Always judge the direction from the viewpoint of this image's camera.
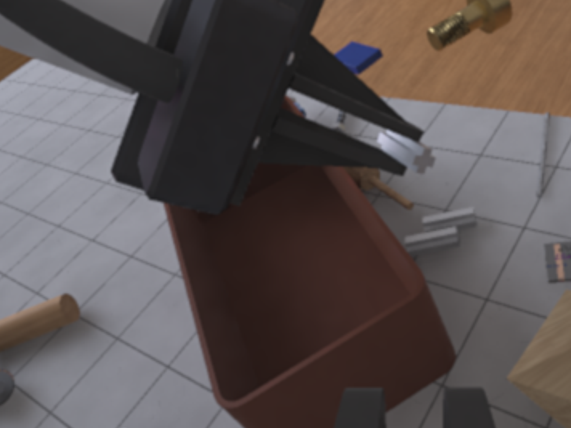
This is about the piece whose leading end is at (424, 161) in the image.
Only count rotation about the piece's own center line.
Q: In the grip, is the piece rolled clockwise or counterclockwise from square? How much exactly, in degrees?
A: counterclockwise, 10°
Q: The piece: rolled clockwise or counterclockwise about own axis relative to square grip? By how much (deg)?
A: counterclockwise, 10°
